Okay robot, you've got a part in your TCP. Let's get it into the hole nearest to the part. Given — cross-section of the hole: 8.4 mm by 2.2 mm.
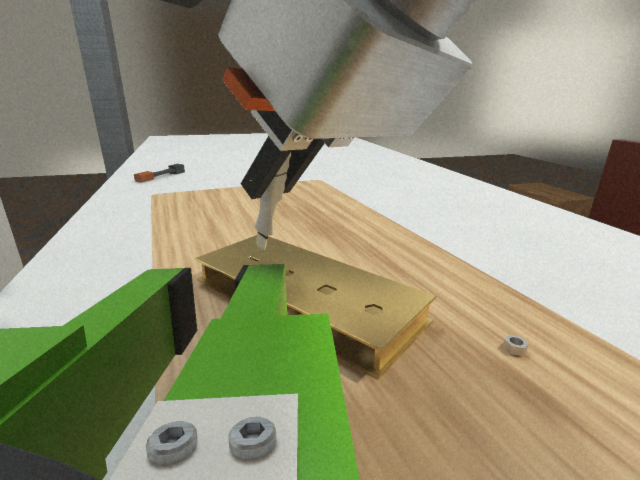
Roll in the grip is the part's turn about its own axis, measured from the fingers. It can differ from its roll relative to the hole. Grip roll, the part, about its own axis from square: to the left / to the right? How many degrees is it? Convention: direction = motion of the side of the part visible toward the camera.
Hard to tell from this view: somewhere between 8.0° left and 30.0° right. I'd look again from closer, or from another side.
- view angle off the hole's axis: 64.8°
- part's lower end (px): [260, 247]
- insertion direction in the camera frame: [-0.01, 0.92, 0.39]
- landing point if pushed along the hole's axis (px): [261, 262]
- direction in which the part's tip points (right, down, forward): [-0.22, 0.76, 0.62]

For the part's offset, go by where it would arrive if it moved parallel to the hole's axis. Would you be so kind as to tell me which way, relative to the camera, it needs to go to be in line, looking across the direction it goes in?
Away from the camera

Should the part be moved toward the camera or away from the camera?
away from the camera

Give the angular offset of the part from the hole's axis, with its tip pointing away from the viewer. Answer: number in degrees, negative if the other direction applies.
18.0

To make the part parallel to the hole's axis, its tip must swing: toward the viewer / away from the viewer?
toward

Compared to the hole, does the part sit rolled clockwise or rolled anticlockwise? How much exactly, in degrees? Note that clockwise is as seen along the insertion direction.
Unclear from this view: somewhere between 12.0° clockwise and 26.0° anticlockwise. I'd look again from closer, or from another side.
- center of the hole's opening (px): [254, 258]

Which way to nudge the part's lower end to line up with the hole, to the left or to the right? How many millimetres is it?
left, 4.6 mm

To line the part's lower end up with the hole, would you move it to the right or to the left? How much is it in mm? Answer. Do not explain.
left, 4.6 mm
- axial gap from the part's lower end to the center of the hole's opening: 10.3 mm

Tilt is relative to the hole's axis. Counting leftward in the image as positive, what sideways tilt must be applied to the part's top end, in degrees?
9.0°
